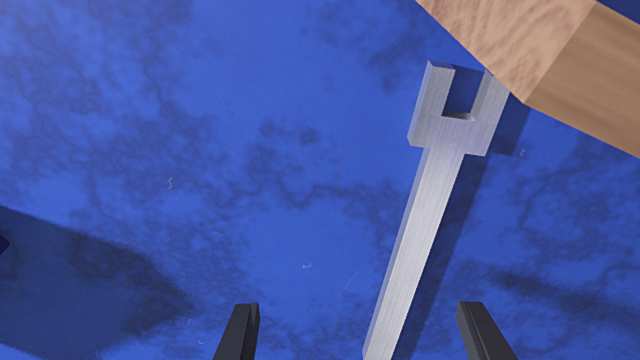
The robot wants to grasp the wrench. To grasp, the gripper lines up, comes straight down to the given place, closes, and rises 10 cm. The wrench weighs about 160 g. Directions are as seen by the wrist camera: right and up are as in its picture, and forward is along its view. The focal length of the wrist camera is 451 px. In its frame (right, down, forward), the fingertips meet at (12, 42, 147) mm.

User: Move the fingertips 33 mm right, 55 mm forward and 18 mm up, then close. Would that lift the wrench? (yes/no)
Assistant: yes
